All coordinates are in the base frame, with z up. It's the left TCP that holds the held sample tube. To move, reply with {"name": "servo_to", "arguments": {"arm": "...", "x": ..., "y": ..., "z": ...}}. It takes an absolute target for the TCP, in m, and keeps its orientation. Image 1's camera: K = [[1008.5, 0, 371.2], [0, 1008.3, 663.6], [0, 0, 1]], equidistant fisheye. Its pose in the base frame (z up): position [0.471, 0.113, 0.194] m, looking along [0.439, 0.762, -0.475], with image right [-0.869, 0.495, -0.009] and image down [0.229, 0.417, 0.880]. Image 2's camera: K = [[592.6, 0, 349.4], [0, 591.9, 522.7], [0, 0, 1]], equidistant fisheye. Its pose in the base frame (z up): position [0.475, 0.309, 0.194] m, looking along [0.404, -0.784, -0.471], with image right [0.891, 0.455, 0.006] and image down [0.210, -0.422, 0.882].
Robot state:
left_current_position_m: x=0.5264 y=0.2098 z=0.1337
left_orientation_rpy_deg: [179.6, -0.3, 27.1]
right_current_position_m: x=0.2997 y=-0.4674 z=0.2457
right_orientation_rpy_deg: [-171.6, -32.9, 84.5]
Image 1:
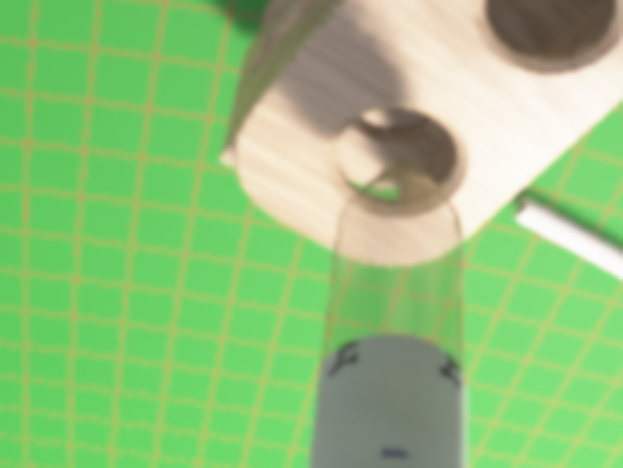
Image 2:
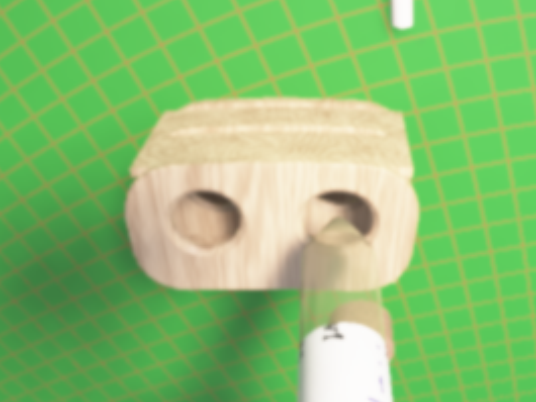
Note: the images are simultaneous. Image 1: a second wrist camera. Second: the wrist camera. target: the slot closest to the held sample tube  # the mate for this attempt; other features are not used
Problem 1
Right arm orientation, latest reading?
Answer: [-171.6, -32.9, 84.5]
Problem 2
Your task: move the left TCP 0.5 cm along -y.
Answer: {"name": "servo_to", "arguments": {"arm": "left", "x": 0.5264, "y": 0.2048, "z": 0.1337}}
